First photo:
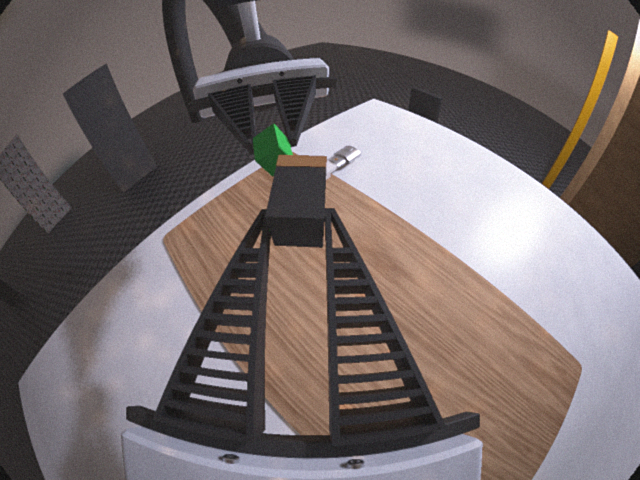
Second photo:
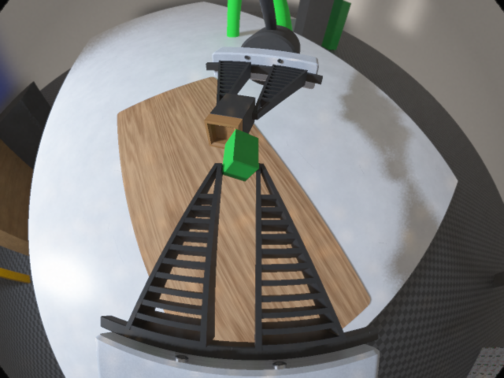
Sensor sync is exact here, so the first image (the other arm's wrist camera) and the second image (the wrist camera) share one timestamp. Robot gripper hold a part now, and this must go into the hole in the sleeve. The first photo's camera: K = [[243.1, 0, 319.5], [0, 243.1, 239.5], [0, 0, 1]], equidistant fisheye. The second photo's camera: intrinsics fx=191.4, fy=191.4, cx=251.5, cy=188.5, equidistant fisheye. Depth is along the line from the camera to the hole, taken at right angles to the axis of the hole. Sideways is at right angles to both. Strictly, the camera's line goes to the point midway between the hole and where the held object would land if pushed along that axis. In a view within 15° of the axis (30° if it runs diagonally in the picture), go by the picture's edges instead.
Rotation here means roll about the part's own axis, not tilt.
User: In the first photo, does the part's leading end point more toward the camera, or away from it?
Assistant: Toward
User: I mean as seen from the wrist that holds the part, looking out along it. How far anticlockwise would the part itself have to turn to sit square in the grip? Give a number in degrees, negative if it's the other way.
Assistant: 30
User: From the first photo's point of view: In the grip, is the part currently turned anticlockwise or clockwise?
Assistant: Anticlockwise
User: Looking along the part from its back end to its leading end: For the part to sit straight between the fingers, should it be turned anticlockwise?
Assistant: Yes
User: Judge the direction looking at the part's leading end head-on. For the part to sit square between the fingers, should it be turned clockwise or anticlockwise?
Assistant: Clockwise
